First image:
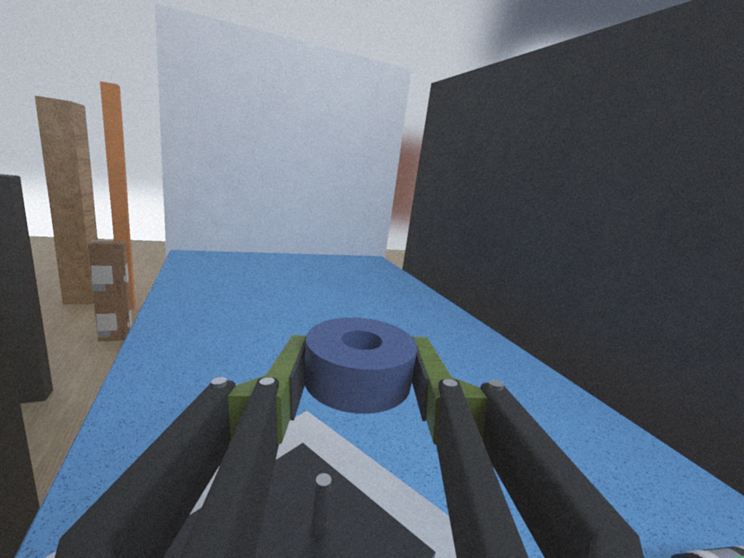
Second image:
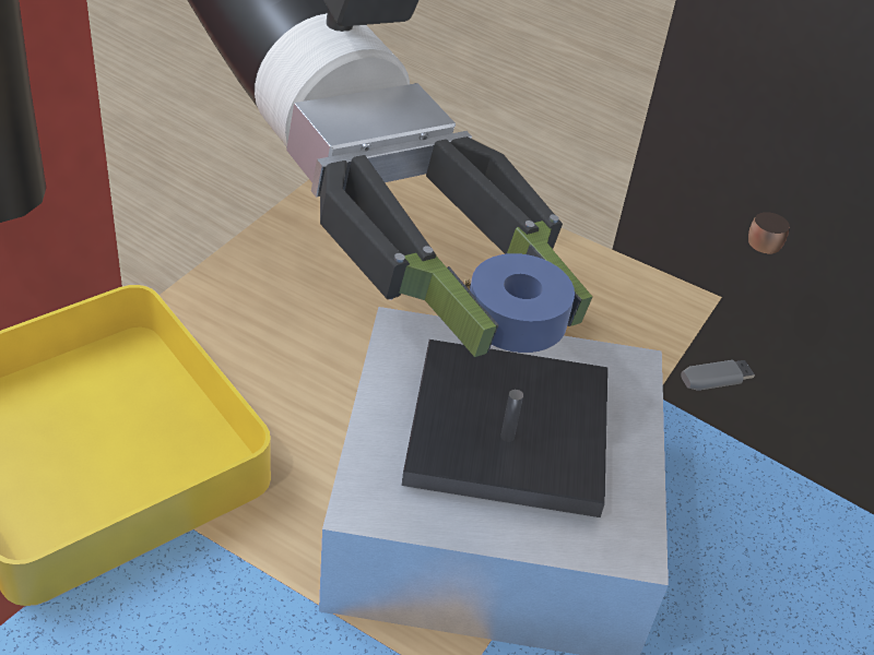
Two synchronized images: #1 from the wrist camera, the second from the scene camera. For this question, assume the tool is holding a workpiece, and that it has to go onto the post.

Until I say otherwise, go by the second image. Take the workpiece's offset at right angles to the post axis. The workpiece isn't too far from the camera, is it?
No, it isn't.
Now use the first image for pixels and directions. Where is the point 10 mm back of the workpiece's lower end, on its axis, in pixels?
[359, 358]
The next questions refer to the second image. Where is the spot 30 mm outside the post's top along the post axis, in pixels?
[525, 350]
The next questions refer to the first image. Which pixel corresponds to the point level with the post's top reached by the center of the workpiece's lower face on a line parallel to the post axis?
[344, 480]
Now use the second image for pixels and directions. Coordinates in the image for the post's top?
[516, 394]
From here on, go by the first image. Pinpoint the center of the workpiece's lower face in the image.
[357, 379]
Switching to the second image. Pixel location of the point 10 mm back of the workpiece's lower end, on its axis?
[520, 301]
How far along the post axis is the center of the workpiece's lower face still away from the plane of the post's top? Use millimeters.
55.2 mm
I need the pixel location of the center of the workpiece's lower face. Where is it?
[516, 318]
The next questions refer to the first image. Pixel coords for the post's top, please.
[323, 479]
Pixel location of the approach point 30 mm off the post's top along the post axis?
[329, 426]
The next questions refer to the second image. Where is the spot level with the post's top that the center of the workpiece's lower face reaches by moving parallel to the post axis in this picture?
[500, 402]
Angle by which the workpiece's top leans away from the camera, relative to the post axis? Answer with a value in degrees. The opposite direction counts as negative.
1
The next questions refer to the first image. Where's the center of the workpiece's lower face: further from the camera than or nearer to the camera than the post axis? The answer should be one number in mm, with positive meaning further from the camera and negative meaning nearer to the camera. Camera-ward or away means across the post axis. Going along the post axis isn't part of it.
0.5
